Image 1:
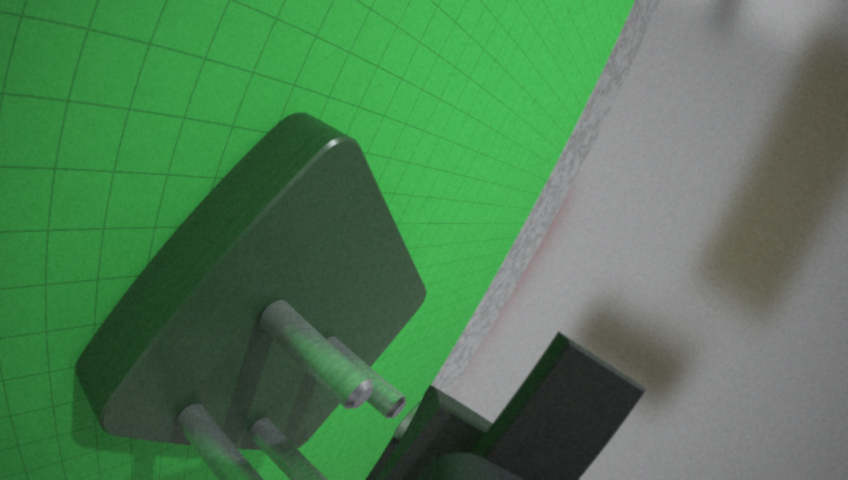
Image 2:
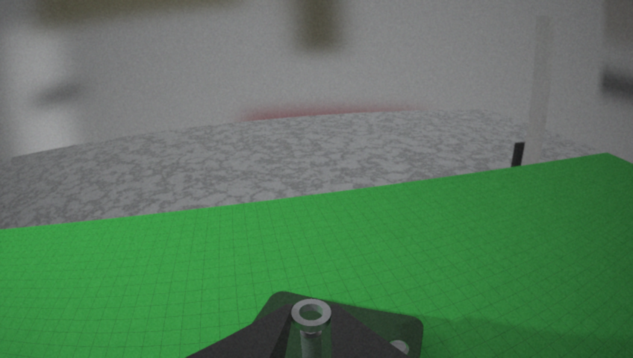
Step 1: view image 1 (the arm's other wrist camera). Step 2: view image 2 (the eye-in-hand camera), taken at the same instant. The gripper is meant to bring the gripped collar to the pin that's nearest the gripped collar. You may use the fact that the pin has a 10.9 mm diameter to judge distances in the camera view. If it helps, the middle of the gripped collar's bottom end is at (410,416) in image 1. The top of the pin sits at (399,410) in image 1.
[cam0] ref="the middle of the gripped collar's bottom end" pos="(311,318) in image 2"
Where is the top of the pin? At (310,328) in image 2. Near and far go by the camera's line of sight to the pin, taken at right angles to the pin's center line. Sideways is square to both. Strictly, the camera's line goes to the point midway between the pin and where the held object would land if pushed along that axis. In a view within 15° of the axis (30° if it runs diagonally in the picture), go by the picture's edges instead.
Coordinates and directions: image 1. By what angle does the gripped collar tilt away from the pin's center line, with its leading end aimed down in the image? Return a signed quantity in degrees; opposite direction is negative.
-0.7
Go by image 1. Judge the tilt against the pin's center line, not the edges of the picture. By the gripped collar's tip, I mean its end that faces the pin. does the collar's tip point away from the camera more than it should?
no
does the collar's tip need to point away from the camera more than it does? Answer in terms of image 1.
yes
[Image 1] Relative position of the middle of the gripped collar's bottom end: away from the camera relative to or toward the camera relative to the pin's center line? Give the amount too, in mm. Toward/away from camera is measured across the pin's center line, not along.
Away, 2.8 mm
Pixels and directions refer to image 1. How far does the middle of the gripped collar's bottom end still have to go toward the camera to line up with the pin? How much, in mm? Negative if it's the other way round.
2.8
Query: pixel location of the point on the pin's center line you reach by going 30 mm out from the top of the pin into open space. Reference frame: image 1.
(463,460)
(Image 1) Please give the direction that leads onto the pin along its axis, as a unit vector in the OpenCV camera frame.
[-0.76, -0.51, 0.40]
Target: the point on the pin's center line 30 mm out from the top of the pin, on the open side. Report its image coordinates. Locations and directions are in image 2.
(308,285)
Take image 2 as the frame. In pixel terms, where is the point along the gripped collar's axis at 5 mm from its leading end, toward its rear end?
(311,311)
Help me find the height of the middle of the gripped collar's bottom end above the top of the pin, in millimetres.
4.3 mm
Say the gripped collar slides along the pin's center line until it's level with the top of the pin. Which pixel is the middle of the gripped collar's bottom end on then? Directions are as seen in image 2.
(311,324)
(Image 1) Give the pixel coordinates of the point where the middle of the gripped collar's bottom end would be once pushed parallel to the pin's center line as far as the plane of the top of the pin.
(401,409)
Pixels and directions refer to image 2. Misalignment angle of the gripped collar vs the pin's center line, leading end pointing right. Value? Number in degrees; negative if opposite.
-1.6
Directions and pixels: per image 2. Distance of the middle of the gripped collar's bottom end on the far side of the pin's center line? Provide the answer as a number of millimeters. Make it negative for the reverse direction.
2.9
